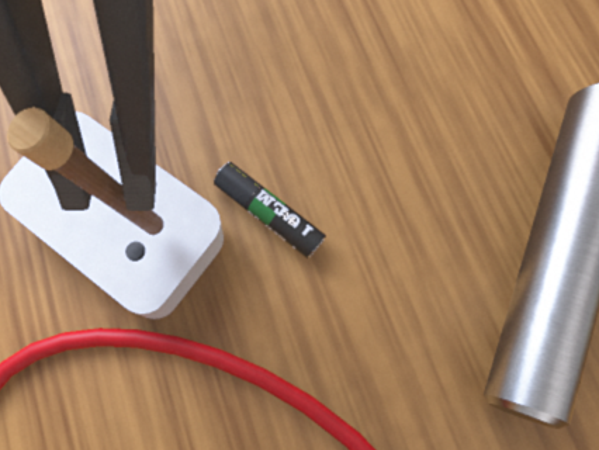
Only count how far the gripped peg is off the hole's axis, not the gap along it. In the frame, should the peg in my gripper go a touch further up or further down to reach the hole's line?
down
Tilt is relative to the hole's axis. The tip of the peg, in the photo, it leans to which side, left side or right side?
right
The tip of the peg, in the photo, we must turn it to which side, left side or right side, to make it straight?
left
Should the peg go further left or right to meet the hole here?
left
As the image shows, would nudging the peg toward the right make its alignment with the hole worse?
Yes
